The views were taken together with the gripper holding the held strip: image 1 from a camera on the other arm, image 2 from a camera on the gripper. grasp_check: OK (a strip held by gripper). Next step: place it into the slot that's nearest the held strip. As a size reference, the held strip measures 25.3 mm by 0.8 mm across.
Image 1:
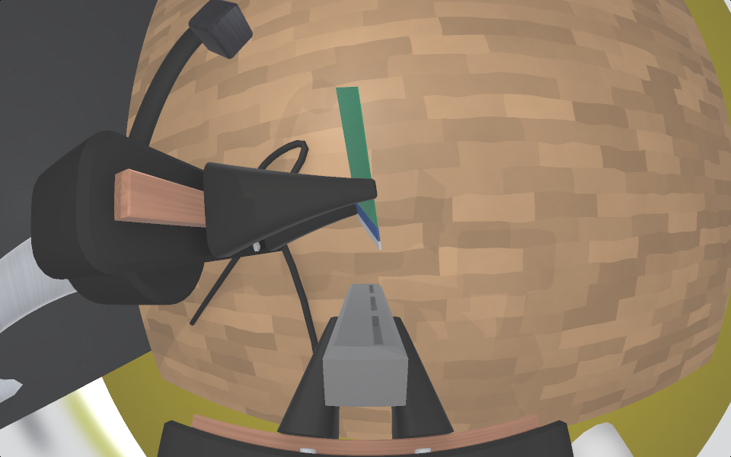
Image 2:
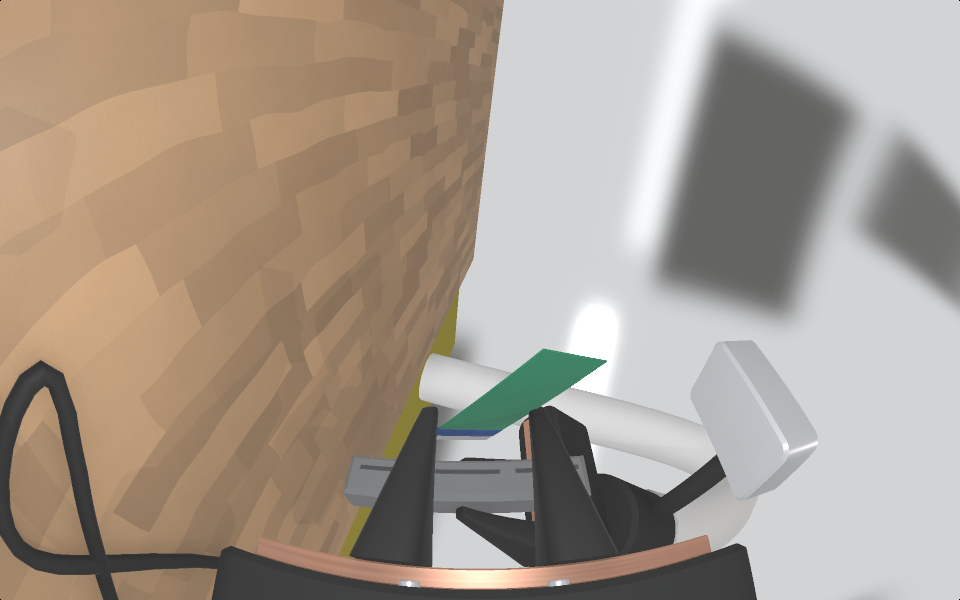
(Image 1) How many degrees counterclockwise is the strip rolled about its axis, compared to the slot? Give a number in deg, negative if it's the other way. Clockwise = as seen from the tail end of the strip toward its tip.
17

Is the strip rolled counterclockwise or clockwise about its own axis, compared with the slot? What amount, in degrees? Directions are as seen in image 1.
Counterclockwise, 17°

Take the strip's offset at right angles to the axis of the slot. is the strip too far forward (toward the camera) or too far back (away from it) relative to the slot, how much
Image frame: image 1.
too far back, 1.9 mm

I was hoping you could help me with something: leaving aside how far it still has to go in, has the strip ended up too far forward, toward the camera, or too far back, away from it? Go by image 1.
back

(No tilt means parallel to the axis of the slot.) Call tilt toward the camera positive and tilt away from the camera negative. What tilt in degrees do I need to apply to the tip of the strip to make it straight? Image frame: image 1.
+36°

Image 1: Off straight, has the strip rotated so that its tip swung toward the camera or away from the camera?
Away from the camera

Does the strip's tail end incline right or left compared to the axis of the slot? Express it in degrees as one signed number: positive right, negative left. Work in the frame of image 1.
-7

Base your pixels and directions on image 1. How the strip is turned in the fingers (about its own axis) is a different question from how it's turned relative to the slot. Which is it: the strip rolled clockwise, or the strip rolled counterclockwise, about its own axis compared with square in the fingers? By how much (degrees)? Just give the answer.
Counterclockwise, 14°
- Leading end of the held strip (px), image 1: x=368, y=233
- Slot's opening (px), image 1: x=373, y=302
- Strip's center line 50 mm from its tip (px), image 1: x=349, y=109
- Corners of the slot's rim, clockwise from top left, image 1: x=370, y=295, x=374, y=295, x=377, y=310, x=371, y=310
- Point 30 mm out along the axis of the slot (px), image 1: x=373, y=229
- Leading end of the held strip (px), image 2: x=457, y=438
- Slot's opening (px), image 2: x=467, y=471
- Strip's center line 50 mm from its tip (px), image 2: x=556, y=371
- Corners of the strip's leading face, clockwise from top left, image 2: x=425, y=436, x=485, y=437, x=485, y=439, x=426, y=439
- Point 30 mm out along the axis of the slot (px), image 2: x=462, y=431
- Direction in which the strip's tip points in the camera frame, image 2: [-0.56, 0.60, 0.57]
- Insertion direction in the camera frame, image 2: [0.03, 0.83, 0.56]
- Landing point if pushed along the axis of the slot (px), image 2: x=462, y=475
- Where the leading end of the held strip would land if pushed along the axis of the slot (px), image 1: x=368, y=301
